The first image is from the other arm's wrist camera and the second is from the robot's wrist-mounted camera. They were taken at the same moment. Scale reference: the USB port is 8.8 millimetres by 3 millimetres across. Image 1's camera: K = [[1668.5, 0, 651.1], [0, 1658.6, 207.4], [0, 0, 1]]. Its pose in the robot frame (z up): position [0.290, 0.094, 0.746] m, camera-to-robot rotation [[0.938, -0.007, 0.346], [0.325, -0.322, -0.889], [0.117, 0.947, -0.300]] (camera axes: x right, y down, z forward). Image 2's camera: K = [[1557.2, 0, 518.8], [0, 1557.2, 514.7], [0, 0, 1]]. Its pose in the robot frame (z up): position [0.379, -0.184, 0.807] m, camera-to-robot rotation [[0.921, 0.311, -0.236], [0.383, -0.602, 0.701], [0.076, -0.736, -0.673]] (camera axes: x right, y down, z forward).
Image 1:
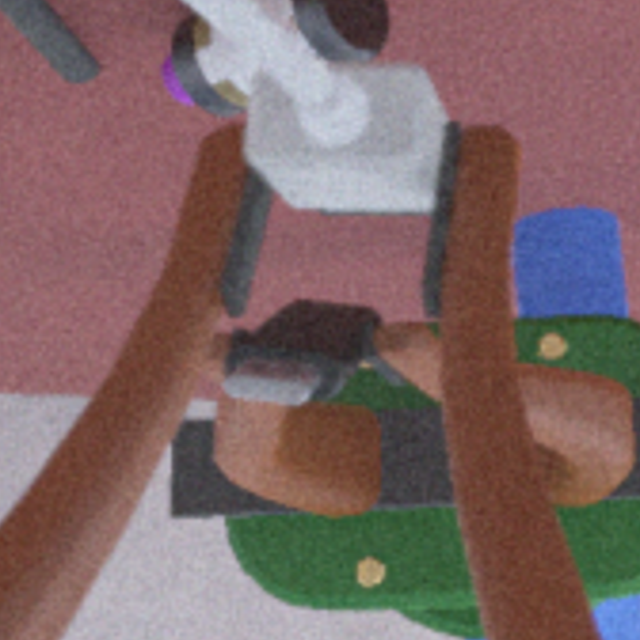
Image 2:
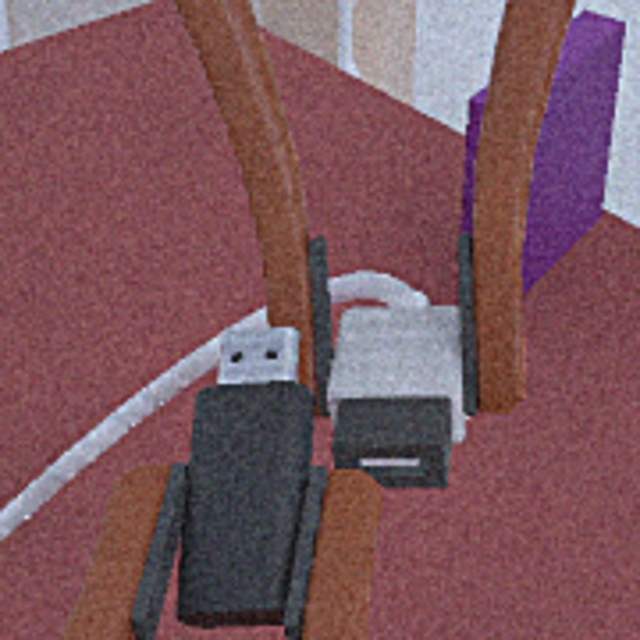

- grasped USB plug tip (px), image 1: (264, 389)
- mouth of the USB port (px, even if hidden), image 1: (384, 183)
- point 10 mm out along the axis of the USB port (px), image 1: (401, 207)
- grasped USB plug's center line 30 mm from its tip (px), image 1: (330, 325)
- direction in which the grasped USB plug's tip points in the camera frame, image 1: [-0.02, 0.14, -0.99]
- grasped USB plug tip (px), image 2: (261, 333)
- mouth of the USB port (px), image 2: (389, 467)
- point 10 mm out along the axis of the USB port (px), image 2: (381, 531)
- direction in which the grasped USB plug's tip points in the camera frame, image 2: [0.01, -0.93, 0.38]
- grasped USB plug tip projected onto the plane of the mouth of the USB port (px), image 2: (262, 326)
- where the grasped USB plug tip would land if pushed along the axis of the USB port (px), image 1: (261, 387)
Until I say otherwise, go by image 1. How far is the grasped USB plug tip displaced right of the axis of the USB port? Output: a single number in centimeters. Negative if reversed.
-1.12
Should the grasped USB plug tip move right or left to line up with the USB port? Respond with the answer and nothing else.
right
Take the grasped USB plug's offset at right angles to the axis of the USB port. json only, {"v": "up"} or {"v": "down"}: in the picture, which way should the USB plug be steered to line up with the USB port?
{"v": "up"}
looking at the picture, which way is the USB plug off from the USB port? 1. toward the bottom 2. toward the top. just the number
1
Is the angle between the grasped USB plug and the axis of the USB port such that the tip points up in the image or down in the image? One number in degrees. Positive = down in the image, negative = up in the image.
22
